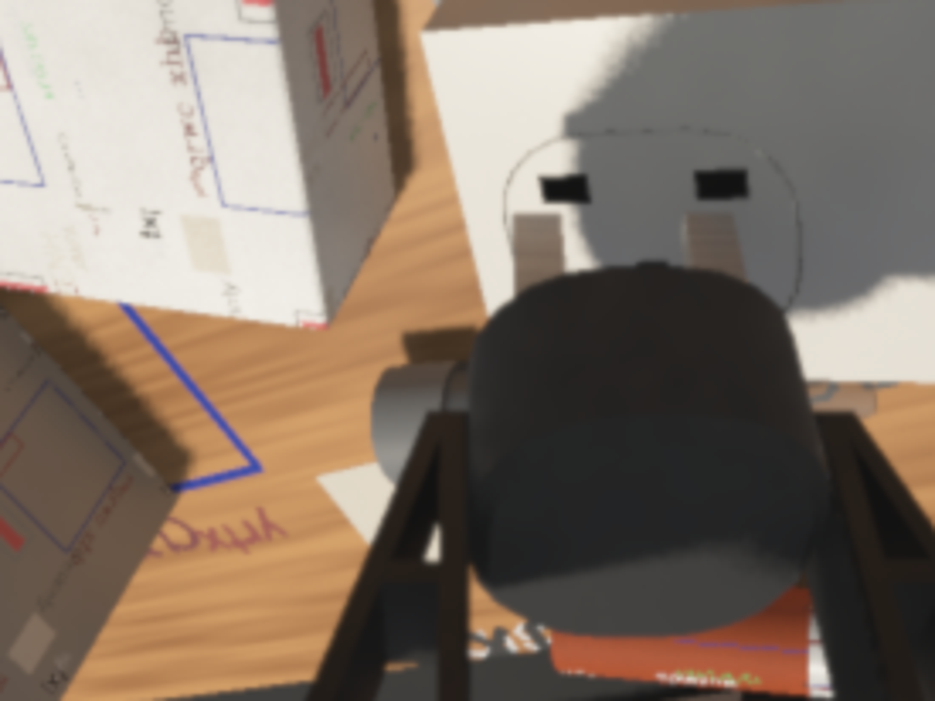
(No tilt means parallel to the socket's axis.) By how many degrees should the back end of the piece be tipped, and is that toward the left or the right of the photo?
16°, toward the left.
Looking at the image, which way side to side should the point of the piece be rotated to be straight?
Right
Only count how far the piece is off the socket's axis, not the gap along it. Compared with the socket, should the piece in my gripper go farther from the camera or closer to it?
It should go farther from the camera.
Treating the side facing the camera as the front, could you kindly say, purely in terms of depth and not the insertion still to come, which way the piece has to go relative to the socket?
Toward the back
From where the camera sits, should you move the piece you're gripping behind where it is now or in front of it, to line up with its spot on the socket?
Behind
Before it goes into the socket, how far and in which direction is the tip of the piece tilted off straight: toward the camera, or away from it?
3° toward the camera
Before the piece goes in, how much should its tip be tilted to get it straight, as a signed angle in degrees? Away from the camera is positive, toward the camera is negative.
+3°
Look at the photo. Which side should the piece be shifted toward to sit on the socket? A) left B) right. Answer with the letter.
B
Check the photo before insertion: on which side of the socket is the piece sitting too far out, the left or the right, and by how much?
The left, 3.4 mm
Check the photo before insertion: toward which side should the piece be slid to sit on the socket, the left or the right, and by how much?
The right, 3.4 mm
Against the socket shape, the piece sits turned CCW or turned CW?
CW
